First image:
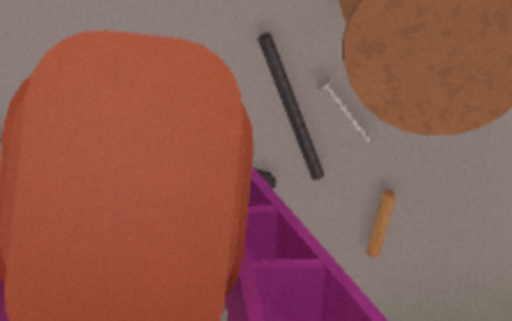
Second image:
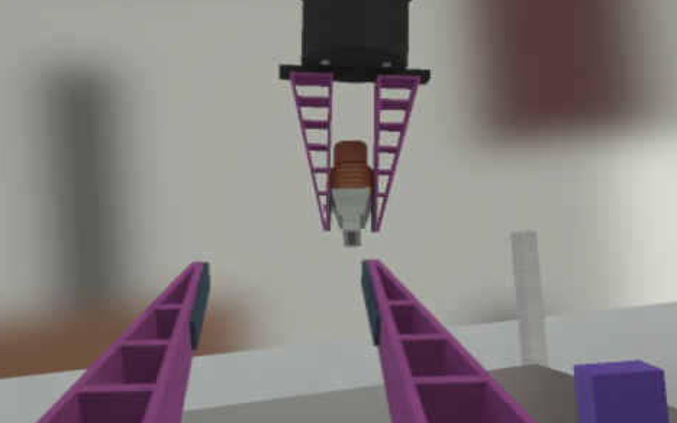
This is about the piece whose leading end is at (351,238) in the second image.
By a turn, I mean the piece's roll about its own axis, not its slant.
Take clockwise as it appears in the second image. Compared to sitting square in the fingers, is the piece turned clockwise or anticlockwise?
anticlockwise

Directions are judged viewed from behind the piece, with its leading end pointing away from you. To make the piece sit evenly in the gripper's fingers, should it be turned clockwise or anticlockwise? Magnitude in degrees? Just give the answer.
6° anticlockwise

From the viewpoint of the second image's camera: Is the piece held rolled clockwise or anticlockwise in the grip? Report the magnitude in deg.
6° anticlockwise

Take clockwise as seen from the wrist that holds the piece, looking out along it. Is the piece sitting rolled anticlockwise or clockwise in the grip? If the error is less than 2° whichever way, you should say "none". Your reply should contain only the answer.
clockwise
